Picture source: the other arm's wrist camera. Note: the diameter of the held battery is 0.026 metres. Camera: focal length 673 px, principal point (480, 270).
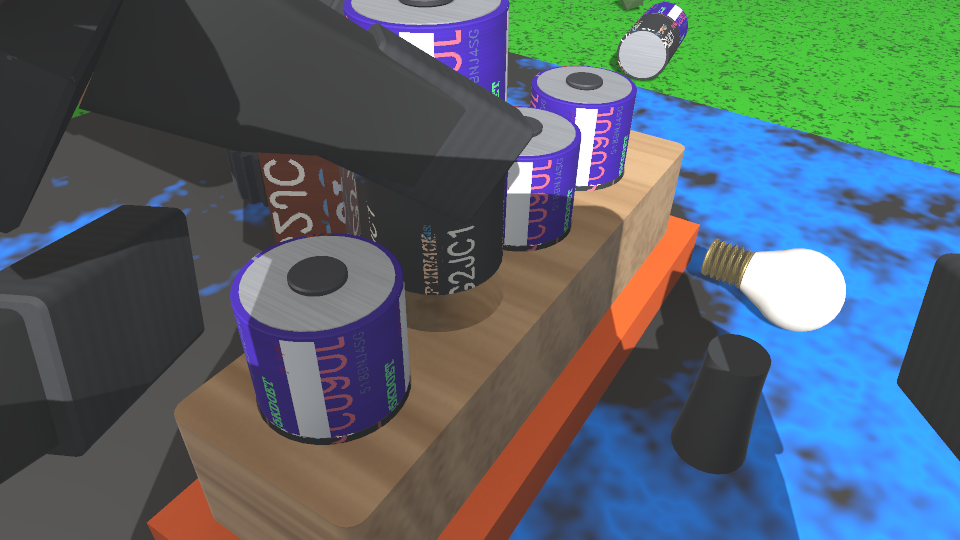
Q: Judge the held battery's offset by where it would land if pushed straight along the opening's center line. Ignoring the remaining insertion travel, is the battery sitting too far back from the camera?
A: Yes.

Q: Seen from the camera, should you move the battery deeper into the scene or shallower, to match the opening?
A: Shallower
